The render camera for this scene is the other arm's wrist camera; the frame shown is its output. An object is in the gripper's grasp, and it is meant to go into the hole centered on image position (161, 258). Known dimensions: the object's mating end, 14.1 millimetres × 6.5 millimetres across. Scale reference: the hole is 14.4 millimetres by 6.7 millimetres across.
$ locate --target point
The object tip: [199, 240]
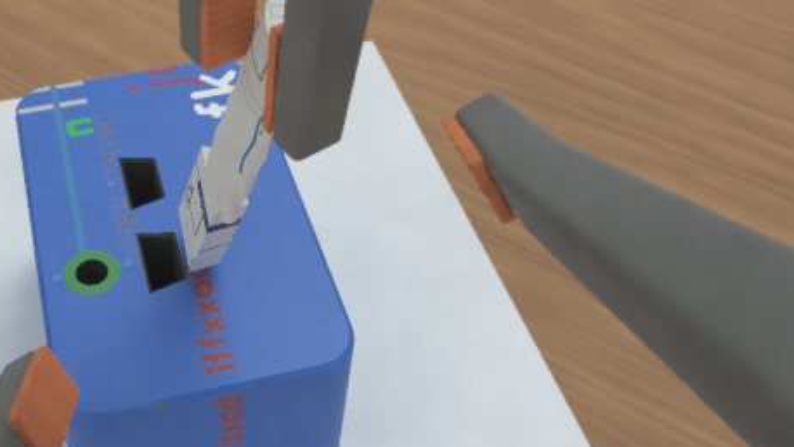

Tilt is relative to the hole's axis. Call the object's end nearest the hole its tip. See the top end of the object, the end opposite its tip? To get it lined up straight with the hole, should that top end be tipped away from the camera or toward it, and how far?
Away from the camera, 13 degrees.
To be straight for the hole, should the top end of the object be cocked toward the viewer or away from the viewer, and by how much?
Away from the viewer, 13°
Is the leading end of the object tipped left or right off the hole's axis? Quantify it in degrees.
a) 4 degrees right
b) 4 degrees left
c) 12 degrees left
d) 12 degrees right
c
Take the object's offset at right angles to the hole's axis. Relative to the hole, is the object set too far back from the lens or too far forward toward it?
Too far back from the lens, 1.0 mm.
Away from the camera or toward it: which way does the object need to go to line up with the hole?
toward
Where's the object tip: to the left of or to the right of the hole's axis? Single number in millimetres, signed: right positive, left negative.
7.7
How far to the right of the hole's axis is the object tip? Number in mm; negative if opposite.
7.7
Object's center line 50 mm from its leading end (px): [259, 97]
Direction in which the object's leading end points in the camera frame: [-0.22, 0.53, 0.82]
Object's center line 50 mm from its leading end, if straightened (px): [191, 48]
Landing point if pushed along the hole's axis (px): [199, 252]
